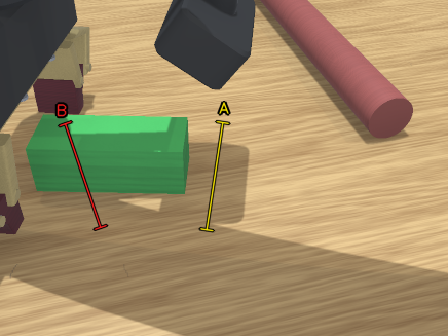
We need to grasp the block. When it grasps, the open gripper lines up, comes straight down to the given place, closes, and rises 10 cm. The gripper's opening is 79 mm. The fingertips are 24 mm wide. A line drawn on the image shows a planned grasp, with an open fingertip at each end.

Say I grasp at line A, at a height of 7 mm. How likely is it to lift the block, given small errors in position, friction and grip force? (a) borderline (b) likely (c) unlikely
c
